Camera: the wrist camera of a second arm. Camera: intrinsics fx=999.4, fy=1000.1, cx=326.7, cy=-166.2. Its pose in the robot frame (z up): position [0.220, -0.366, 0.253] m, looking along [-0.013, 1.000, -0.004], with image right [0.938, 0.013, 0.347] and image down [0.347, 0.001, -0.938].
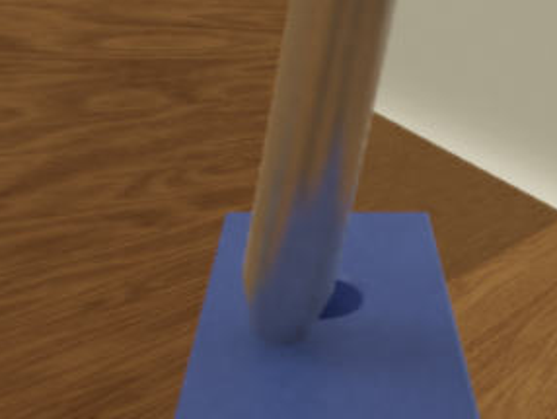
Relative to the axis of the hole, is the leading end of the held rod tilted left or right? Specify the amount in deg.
left, 9°
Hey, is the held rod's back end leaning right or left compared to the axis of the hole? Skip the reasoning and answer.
right
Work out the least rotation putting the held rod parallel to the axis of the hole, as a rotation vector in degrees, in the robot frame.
[-18, -10, -7]
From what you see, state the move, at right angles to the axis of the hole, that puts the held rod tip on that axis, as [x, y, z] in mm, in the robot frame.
[2.6, 6.4, 1.1]
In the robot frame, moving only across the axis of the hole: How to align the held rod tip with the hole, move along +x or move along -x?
+x
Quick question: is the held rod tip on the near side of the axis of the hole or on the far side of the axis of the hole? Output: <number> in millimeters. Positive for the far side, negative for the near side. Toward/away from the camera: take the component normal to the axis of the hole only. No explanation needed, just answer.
-6.3
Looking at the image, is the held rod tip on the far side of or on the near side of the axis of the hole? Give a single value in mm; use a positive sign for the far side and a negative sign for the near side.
-6.3
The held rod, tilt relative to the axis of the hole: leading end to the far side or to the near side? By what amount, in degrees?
far side, 20°
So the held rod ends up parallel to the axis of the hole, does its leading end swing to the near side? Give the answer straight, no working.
yes
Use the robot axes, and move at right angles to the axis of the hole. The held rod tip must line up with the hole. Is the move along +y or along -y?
+y
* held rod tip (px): (280, 318)
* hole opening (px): (316, 293)
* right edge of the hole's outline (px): (362, 293)
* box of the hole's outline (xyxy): [270, 273, 362, 316]
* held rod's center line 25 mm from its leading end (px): (333, 53)
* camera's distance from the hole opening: 9.5 cm
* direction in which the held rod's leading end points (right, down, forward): [-0.17, 0.92, 0.35]
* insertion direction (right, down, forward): [0.00, 1.00, 0.02]
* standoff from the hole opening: 1.1 mm
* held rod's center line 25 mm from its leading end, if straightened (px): (279, 5)
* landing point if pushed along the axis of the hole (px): (280, 332)
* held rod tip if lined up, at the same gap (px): (316, 281)
